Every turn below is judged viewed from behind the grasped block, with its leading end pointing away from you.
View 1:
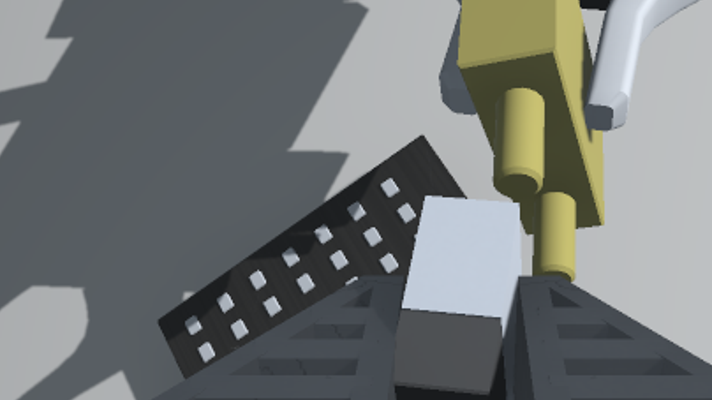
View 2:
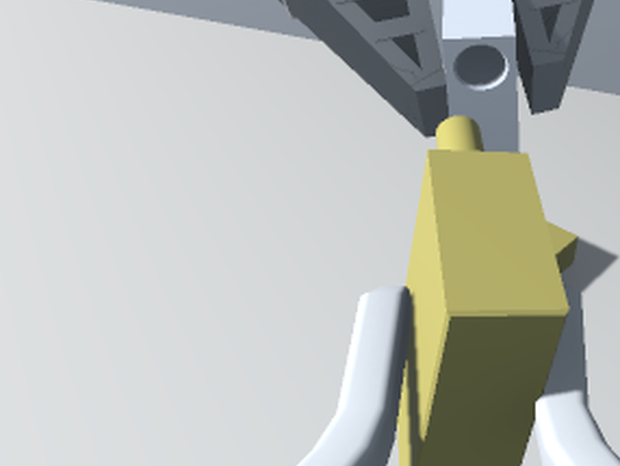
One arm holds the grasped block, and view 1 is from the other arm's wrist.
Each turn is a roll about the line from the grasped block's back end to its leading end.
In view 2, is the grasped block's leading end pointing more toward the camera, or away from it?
Away
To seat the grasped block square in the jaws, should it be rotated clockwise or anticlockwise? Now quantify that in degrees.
12 degrees anticlockwise
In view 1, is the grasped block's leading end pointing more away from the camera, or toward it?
Toward
